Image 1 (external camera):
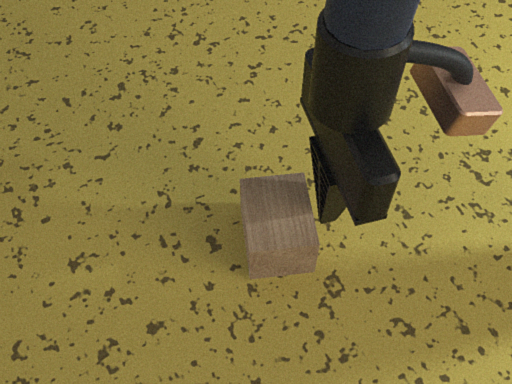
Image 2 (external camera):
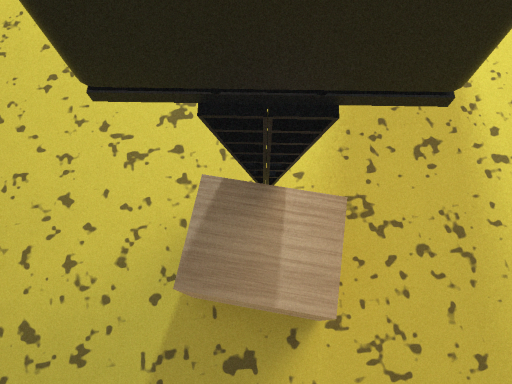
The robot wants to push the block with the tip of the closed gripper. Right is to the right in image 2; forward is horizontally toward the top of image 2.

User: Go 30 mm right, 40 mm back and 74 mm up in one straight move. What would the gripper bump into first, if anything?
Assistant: The block
